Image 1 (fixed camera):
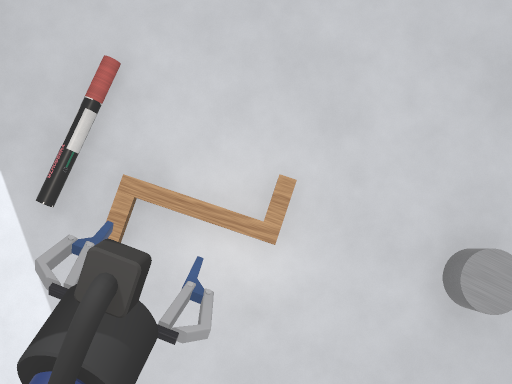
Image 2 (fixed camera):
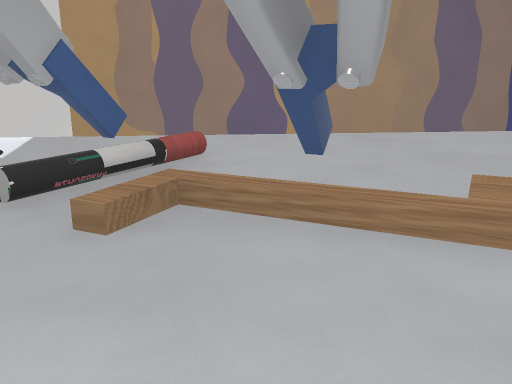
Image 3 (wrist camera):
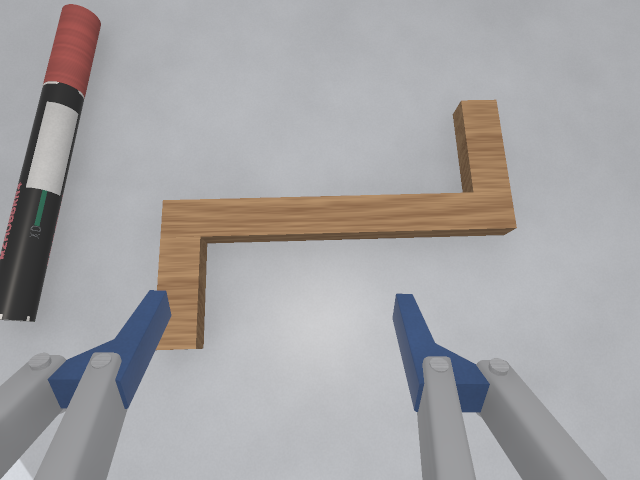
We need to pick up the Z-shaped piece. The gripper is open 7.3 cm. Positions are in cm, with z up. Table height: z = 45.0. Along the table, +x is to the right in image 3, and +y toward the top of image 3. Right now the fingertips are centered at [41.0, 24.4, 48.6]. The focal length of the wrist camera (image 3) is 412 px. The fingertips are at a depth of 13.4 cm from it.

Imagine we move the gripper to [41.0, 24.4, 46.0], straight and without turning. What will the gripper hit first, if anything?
The Z-shaped piece
